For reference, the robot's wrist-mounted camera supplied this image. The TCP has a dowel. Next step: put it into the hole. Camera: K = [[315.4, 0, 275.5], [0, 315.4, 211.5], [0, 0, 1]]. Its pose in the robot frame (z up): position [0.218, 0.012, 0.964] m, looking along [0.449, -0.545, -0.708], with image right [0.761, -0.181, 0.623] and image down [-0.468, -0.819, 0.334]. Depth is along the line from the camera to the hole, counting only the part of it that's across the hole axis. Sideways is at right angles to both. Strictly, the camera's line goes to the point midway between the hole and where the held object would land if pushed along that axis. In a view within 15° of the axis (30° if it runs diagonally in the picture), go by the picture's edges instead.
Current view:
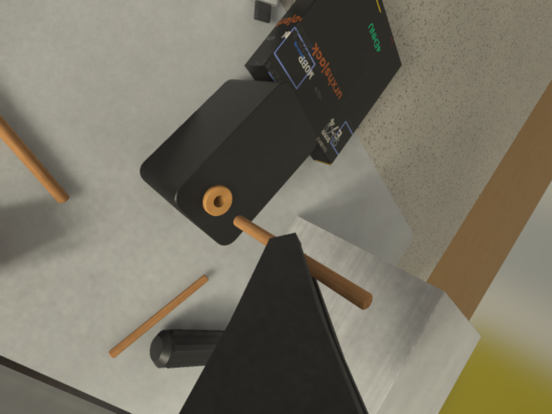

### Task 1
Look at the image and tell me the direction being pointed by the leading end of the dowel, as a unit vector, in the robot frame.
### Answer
[0.01, -0.03, -1.00]
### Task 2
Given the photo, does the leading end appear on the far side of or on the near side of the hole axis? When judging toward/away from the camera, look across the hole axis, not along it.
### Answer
Far side
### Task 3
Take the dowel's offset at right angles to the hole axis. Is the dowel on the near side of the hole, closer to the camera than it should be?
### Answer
No
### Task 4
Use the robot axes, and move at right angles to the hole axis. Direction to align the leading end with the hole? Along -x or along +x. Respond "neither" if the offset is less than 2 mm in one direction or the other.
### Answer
neither
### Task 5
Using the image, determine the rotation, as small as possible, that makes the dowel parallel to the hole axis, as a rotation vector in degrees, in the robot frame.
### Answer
[2, 0, 0]
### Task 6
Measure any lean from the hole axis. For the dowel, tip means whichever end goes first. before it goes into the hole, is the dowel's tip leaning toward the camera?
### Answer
no
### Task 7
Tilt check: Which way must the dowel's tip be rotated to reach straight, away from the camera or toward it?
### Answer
The tip must be rotated 2° toward the camera.
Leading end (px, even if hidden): (238, 220)
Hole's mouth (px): (219, 201)
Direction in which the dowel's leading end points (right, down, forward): [-0.61, -0.31, 0.73]
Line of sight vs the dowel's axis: 38 deg
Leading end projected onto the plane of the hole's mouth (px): (226, 213)
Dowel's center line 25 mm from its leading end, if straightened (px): (283, 250)
